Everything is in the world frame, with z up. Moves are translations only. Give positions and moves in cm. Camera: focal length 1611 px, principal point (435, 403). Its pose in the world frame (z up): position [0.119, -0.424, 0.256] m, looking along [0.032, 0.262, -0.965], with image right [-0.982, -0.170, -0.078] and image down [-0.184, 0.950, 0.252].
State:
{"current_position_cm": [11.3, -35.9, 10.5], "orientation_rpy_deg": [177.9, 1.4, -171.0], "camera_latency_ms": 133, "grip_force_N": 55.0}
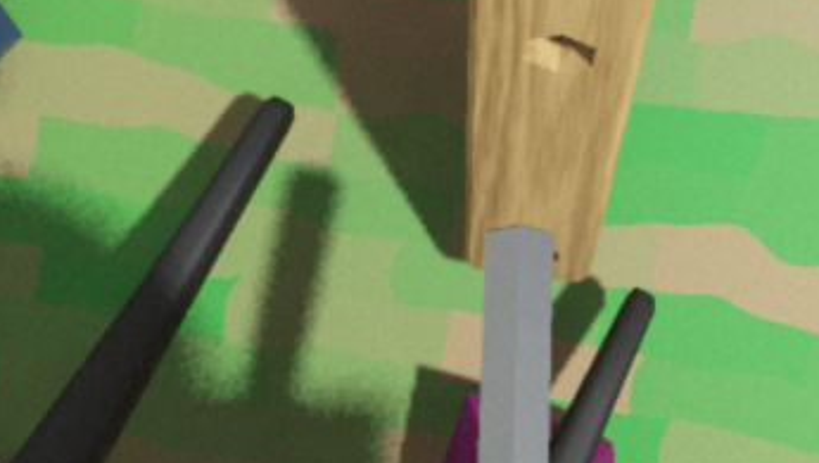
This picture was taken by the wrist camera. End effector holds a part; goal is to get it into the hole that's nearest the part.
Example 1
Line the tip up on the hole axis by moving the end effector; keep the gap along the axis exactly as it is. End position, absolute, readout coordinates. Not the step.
[11.1, -35.9, 10.5]
